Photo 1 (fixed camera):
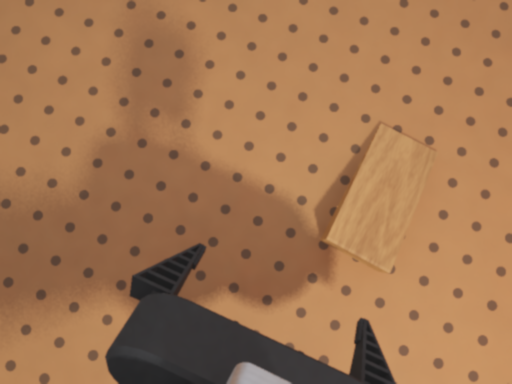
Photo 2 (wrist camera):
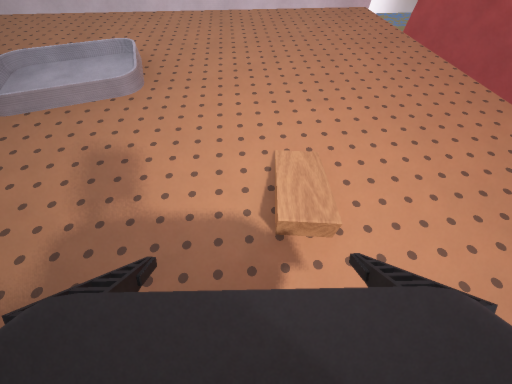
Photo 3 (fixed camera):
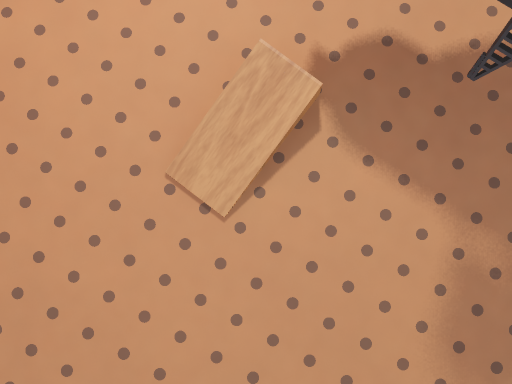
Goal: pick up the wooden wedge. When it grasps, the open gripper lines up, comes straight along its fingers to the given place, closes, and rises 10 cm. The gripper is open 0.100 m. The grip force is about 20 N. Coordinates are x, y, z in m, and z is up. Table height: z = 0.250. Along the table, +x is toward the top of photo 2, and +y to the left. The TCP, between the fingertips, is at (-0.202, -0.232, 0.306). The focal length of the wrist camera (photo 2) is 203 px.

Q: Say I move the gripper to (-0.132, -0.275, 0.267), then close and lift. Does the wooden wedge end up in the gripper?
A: Yes
